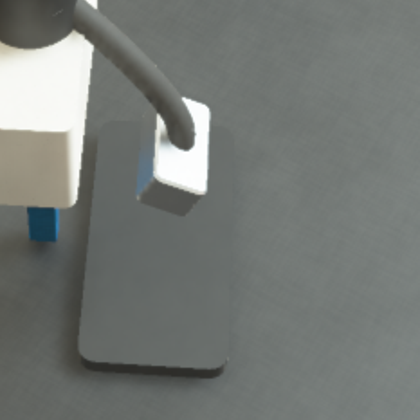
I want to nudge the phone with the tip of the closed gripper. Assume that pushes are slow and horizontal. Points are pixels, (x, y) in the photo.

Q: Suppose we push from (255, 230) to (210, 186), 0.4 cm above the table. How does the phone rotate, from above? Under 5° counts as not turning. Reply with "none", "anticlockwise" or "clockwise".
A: anticlockwise
